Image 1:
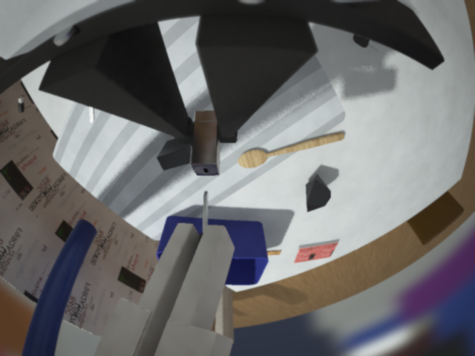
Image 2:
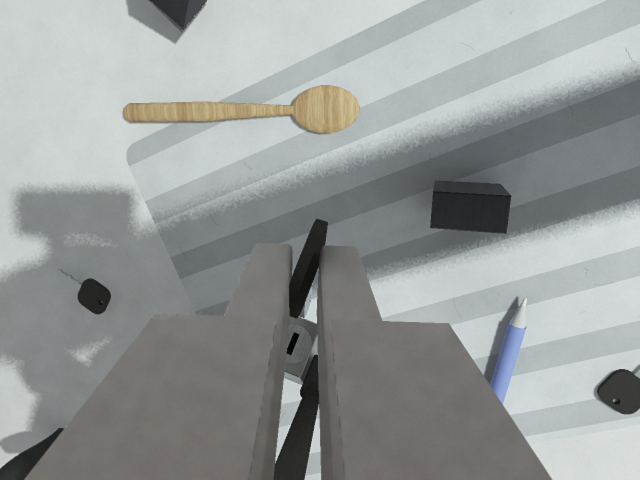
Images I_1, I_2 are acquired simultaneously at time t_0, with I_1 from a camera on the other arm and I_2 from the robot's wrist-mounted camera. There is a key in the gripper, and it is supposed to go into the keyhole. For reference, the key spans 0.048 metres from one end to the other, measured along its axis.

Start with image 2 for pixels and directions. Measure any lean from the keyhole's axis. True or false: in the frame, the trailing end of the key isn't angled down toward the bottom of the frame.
True

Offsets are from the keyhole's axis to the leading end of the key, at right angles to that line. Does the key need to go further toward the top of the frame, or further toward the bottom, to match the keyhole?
Further toward the bottom

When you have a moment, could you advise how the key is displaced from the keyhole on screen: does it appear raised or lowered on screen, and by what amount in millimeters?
Raised, 10 mm

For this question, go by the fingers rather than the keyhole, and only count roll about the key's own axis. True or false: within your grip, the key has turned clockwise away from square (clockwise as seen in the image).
True

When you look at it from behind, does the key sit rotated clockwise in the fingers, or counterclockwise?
clockwise

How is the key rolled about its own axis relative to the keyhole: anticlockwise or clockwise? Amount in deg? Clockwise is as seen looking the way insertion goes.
2° anticlockwise

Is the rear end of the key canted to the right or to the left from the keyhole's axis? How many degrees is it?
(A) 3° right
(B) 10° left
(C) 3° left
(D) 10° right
A

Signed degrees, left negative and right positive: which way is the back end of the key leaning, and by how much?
+3°
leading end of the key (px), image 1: (206, 191)
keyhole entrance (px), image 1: (205, 170)
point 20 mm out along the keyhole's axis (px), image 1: (204, 207)
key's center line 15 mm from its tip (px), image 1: (205, 216)
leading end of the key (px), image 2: (305, 309)
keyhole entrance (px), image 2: (292, 343)
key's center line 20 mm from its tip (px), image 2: (306, 289)
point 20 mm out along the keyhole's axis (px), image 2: (288, 332)
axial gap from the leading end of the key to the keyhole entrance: 9 mm
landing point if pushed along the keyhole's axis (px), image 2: (306, 315)
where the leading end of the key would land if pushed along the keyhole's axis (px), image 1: (206, 176)
